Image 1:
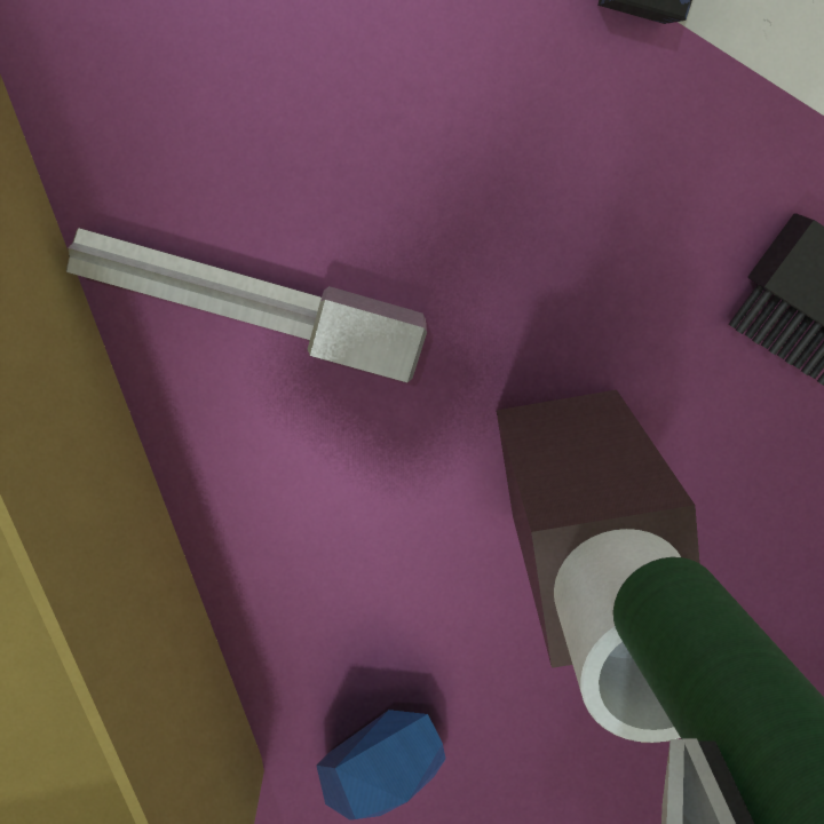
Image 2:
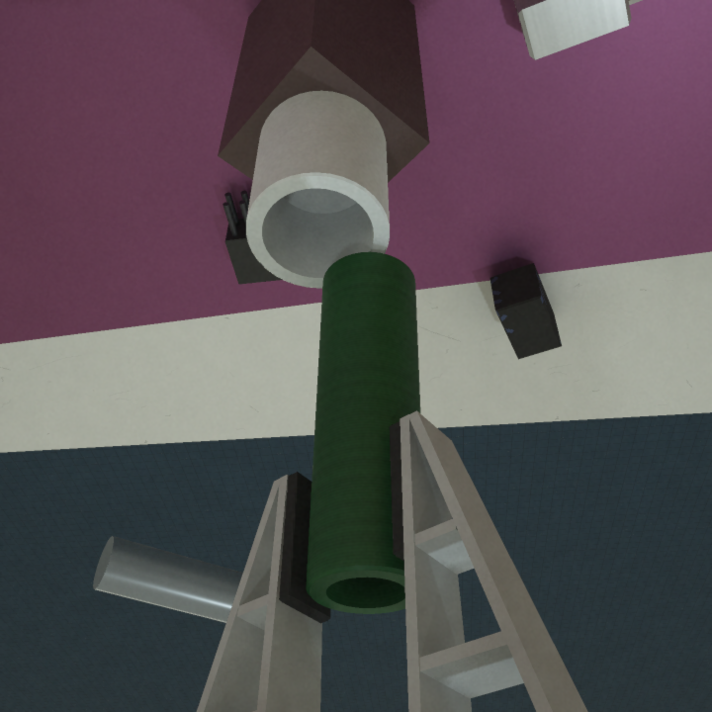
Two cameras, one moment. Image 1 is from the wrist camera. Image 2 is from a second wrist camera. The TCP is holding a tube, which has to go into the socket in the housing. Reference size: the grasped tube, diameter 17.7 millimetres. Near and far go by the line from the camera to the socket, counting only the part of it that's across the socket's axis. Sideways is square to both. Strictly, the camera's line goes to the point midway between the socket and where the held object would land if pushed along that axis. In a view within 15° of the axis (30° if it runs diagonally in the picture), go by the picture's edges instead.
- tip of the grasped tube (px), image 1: (667, 608)
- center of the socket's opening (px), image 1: (659, 679)
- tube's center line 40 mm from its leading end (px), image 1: (787, 768)
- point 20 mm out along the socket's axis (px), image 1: (696, 764)
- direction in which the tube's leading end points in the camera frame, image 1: [-0.10, -0.28, 0.96]
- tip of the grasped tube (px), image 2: (369, 285)
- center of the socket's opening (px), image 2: (317, 235)
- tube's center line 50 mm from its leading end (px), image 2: (367, 526)
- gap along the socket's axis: 1 mm
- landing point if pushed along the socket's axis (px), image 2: (369, 281)
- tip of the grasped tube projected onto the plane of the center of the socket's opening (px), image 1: (665, 604)
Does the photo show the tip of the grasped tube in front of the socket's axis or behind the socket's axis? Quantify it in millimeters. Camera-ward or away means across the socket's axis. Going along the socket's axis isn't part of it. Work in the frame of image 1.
in front, 13 mm
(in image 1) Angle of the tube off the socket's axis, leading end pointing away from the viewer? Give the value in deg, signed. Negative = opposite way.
2
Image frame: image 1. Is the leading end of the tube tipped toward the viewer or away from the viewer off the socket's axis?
away
